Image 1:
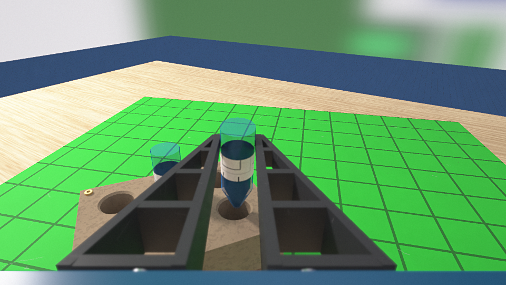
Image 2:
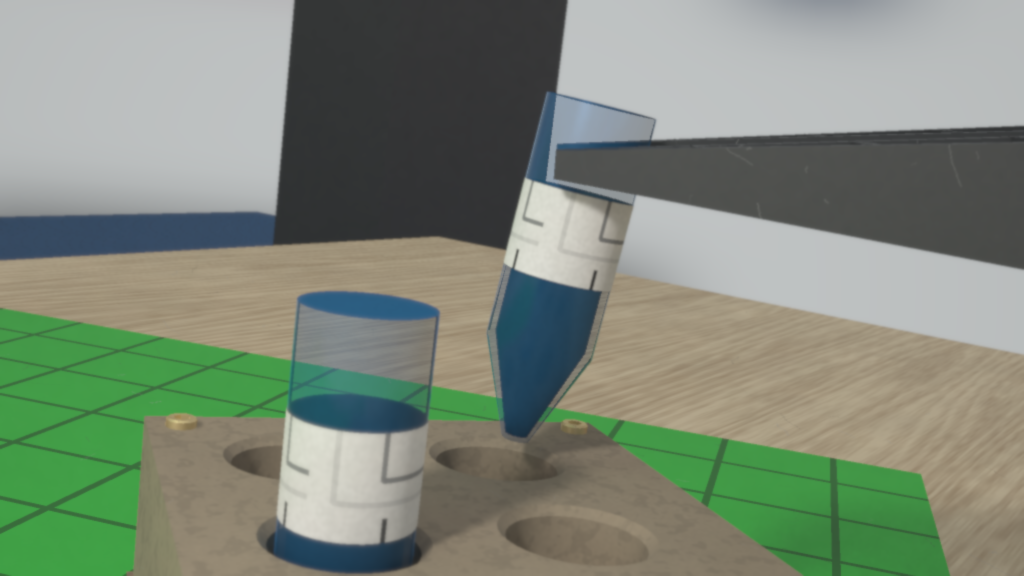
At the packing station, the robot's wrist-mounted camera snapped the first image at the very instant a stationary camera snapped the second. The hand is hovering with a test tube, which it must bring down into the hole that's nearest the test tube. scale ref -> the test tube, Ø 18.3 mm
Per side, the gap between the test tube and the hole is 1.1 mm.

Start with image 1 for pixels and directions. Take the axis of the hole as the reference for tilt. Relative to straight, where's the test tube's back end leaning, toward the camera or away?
It's leaning toward the camera.

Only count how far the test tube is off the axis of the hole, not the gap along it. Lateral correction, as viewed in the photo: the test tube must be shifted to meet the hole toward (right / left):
Left

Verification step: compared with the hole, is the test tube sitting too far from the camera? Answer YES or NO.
NO
